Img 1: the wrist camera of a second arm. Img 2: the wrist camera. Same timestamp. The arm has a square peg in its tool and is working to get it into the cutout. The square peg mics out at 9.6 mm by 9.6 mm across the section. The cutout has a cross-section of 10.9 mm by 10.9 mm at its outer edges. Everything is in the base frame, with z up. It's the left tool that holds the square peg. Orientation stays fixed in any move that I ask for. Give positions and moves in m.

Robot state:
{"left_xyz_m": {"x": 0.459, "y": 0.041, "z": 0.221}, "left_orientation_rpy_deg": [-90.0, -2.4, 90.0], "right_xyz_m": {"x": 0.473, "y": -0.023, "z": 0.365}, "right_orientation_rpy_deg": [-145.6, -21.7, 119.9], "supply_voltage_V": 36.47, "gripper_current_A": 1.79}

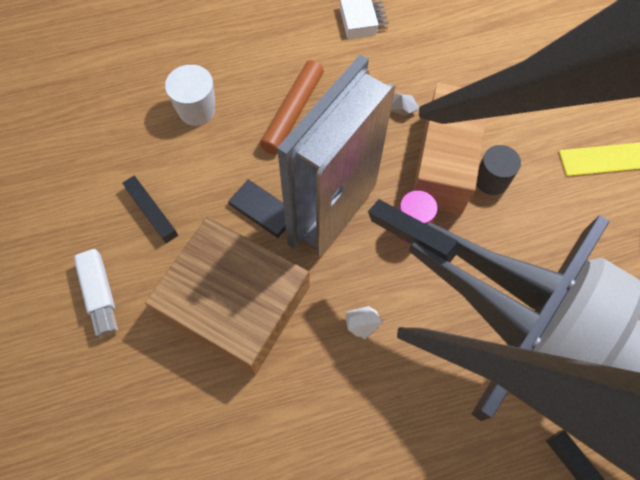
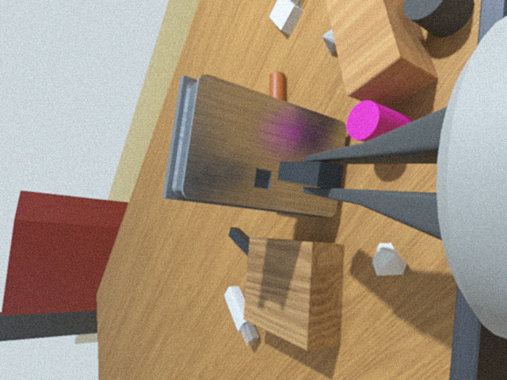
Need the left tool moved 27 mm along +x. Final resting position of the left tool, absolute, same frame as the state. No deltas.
{"x": 0.486, "y": 0.041, "z": 0.221}
